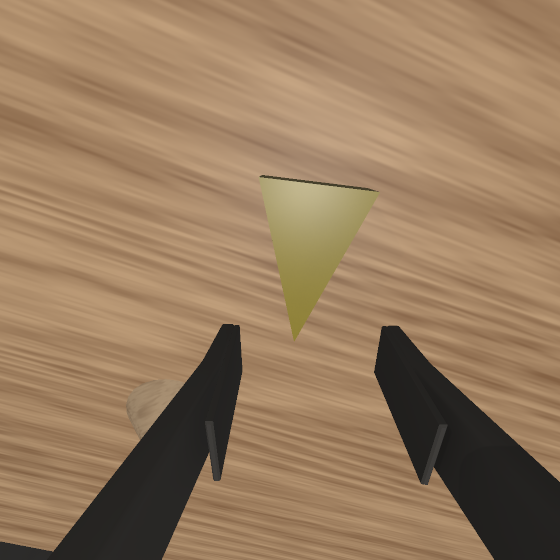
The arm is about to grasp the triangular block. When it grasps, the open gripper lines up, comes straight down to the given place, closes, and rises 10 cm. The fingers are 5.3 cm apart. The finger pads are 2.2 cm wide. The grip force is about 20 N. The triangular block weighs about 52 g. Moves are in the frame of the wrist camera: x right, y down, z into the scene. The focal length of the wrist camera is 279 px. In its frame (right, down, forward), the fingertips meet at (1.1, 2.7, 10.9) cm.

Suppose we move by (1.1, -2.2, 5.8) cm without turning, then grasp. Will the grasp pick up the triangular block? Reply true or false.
true

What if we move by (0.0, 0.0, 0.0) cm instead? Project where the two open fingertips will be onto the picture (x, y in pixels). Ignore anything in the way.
(241, 348) and (376, 349)

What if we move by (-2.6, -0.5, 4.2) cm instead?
(203, 320) and (301, 321)

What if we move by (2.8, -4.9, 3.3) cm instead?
(304, 235) and (409, 236)

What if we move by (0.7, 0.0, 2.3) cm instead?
(263, 336) and (375, 337)
